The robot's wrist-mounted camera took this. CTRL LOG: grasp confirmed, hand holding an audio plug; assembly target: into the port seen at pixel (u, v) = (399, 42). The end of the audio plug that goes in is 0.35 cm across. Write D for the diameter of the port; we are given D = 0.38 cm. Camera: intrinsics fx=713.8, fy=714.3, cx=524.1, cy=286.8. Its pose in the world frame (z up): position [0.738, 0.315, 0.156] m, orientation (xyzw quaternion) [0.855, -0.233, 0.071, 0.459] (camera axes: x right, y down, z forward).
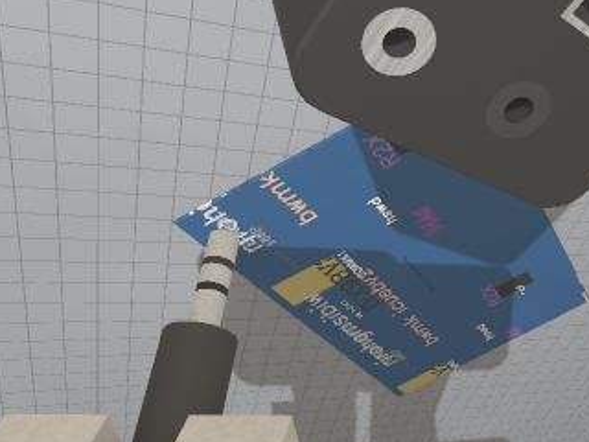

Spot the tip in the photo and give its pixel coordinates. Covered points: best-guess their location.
(225, 234)
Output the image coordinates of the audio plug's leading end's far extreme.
(228, 239)
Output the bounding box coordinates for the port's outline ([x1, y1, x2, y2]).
[382, 27, 416, 58]
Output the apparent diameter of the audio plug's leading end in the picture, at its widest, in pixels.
21
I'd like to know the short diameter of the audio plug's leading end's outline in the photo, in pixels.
10
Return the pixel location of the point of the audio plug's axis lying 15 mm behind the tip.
(198, 344)
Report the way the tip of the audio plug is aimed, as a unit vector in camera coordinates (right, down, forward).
[0.00, -0.88, 0.48]
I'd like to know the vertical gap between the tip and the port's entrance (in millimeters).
2
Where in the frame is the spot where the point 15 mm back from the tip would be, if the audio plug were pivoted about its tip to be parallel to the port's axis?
(238, 328)
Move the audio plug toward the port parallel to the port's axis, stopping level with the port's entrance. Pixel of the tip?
(224, 223)
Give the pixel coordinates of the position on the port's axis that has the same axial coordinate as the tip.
(403, 52)
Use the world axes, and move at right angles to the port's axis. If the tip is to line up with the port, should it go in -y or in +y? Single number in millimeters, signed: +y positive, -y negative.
10
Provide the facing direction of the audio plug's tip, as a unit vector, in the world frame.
[0.36, 0.02, -0.93]
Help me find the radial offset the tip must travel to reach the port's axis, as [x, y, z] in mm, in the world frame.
[30.9, 9.9, 0.0]
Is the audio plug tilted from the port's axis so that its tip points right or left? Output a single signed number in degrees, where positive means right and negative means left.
19
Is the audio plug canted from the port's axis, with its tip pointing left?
no
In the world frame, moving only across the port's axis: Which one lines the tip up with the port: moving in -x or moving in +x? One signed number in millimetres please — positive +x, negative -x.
31
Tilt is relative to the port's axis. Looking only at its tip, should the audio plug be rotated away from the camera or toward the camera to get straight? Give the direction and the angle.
Away from the camera, 10°
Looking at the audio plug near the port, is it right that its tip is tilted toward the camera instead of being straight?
Yes
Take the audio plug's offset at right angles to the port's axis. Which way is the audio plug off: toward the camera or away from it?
Away from the camera, 21 mm.
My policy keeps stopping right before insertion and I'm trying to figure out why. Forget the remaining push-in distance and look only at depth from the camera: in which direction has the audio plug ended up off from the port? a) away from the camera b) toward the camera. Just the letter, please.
a
